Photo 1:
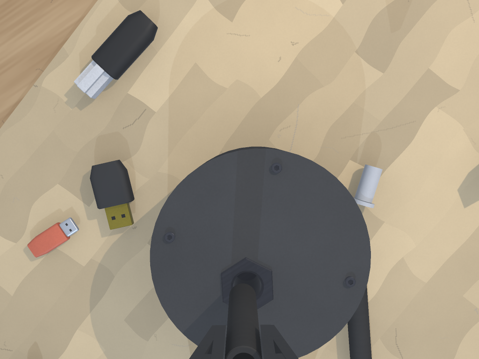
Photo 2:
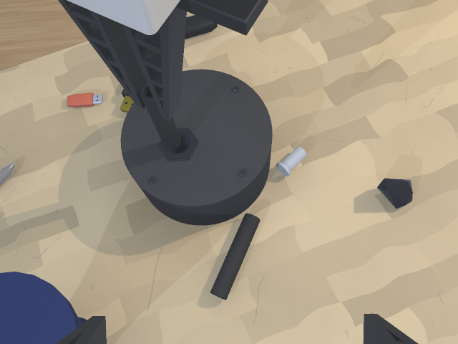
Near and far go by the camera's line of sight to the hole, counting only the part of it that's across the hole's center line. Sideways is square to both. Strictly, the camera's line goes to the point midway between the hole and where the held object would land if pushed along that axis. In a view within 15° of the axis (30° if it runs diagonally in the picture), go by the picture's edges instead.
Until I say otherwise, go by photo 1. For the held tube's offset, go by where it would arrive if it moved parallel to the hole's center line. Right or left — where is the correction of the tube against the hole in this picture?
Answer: Right
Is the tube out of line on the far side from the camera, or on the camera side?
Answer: On the far side from the camera, 2.3 mm.
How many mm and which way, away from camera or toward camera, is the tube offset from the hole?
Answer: 2.3 mm away from the camera.
